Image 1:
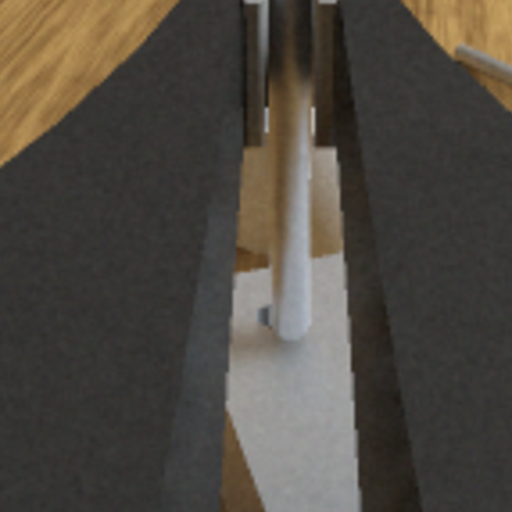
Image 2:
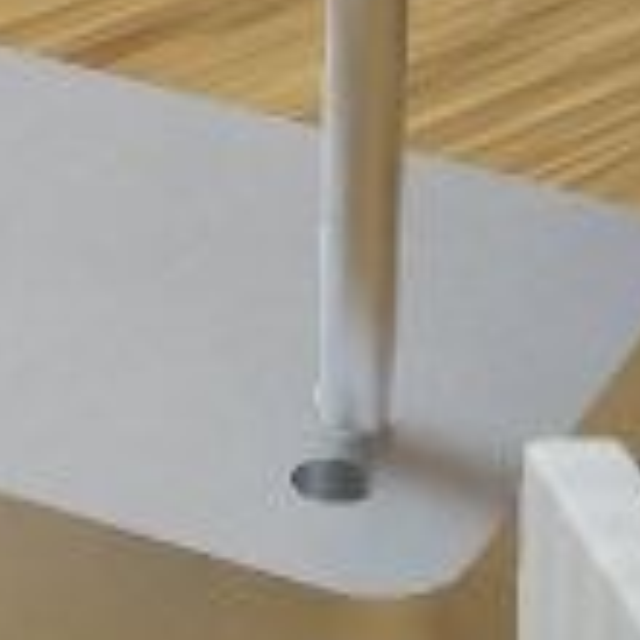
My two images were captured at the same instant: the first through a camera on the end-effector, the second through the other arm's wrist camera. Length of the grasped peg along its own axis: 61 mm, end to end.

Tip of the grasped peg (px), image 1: (290, 337)
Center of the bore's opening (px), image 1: (275, 315)
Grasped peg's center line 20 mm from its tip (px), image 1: (290, 209)
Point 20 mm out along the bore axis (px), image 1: (266, 188)
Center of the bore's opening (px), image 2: (333, 481)
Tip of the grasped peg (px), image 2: (358, 435)
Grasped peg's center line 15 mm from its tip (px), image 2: (363, 203)
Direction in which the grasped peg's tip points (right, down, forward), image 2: [0.04, 0.95, 0.32]
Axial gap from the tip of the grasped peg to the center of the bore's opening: 0.2 mm
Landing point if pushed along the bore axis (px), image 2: (358, 438)
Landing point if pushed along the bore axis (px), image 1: (290, 338)

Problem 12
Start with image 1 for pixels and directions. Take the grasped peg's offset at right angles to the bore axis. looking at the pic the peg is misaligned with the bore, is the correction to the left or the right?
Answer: to the left

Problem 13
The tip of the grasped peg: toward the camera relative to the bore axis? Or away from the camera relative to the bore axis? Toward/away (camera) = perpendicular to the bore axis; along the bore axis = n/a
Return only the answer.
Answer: Toward

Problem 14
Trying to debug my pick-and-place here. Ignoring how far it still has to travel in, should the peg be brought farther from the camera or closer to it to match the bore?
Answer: Farther

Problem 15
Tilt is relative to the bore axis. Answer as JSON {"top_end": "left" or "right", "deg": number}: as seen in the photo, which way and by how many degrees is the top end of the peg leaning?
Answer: {"top_end": "right", "deg": 3}

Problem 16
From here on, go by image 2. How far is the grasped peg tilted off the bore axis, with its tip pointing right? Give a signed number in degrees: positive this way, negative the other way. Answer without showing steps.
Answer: 2
